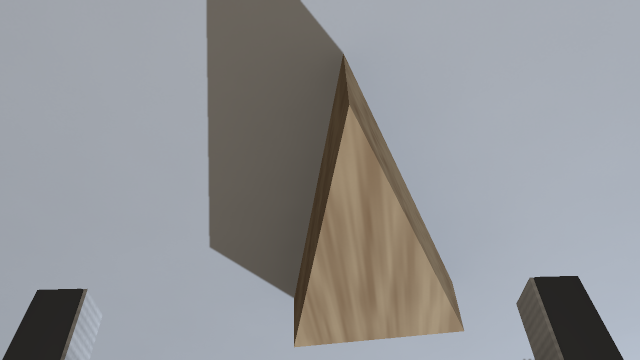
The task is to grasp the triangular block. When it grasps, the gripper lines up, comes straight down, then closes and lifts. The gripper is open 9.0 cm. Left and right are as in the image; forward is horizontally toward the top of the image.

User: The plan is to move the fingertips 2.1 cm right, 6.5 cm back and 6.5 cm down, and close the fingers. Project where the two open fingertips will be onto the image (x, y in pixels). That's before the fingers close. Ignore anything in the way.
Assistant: (247, 241) and (477, 235)

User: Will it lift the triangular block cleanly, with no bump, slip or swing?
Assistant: Yes.
